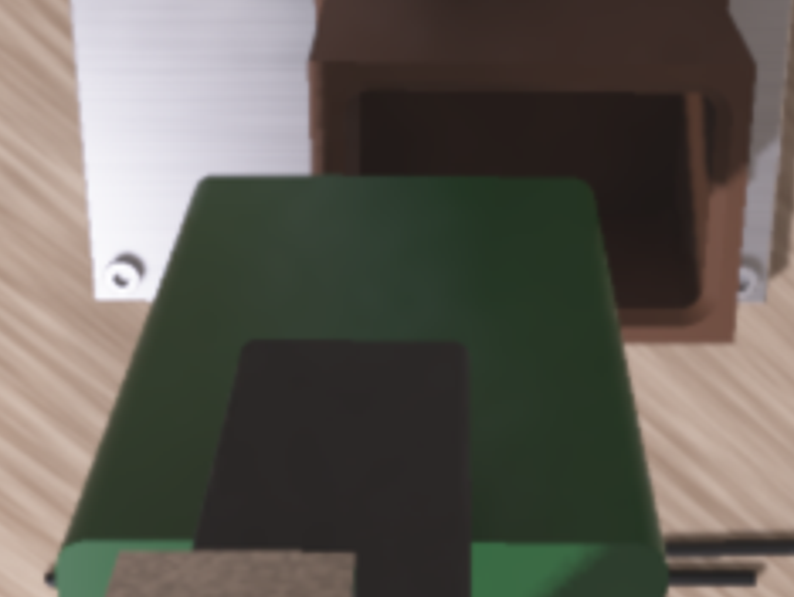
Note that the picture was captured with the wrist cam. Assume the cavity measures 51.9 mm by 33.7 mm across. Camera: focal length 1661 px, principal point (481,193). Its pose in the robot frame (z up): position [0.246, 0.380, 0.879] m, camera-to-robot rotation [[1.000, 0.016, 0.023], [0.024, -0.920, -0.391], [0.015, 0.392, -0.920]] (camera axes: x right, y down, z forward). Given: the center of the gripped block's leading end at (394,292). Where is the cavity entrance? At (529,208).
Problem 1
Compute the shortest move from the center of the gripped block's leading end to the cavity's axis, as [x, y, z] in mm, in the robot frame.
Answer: [18.4, 3.2, 0.0]

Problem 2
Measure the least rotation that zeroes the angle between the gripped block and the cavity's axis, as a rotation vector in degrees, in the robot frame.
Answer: [0, 0, 0]

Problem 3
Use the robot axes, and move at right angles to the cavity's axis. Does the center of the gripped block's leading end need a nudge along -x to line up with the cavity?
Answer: No

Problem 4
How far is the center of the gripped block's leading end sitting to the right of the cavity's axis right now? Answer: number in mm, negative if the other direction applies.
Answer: -18

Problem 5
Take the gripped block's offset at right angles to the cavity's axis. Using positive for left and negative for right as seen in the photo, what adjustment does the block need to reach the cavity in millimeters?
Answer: -18 mm

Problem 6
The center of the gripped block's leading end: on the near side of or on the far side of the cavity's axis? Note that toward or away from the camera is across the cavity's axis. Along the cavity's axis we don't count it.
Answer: Far side

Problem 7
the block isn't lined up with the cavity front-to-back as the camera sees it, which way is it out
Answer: back, away from the camera

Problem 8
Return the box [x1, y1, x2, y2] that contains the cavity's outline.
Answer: [343, 95, 719, 315]

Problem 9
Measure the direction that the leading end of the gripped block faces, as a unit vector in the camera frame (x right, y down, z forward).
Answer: [-0.02, -0.39, 0.92]

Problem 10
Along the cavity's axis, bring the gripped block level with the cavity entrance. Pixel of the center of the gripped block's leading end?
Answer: (399,226)

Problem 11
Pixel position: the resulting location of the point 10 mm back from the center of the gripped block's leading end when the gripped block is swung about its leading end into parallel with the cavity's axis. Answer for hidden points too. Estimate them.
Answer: (391,327)
